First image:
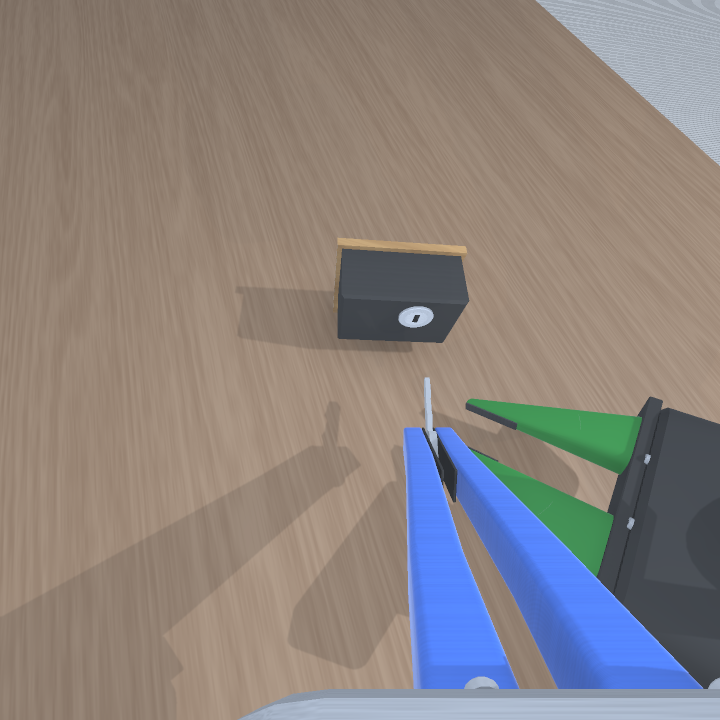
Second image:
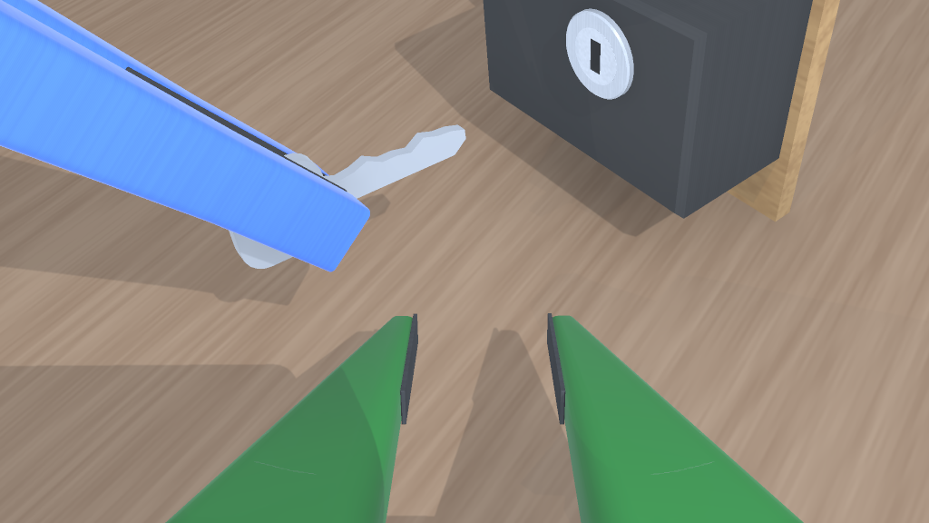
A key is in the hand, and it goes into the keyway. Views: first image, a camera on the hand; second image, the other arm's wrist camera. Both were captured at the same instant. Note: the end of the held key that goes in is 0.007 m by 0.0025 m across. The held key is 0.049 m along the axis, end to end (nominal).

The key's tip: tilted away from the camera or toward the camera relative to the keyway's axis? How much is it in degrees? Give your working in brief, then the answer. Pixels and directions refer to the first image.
If it were straight, the key would be seen about 67° from end-on
It's seen about 65° from end-on
Its rear end leans 67 - 65 = 2° toward the camera, so its tip points away from the camera
Answer: Away, 2°
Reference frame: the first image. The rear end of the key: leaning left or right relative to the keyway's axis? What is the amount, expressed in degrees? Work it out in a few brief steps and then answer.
Tip at (426, 378)
30 mm back along its center line: (429, 433)
If it were straight, that would be at (432, 433)
The difference has a component of 3.2 px left
At about 2.06 px/mm, that's 3.2 / 2.06 = 1.6 mm
Its rear end leans asin(1.6 / 30) = 3° that way, so its tip points right
Answer: Left, 3°
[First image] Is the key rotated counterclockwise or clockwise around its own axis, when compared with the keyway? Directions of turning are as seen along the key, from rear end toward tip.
Counterclockwise
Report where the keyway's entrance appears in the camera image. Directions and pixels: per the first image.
(415, 318)
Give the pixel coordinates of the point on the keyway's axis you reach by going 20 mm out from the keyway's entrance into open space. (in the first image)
(419, 349)
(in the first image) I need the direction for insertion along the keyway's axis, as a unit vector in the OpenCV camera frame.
[-0.02, -0.89, 0.45]
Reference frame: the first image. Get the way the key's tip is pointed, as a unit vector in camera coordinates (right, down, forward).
[0.04, -0.88, 0.47]
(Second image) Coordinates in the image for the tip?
(461, 131)
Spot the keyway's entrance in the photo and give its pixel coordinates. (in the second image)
(595, 56)
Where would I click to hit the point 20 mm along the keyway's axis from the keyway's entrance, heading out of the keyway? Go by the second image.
(523, 93)
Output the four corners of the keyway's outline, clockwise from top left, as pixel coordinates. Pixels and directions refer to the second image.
(590, 38), (600, 43), (599, 74), (590, 69)
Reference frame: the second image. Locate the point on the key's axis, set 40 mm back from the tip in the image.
(277, 212)
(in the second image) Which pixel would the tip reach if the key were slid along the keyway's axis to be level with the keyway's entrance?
(603, 59)
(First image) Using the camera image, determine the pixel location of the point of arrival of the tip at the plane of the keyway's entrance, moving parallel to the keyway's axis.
(420, 318)
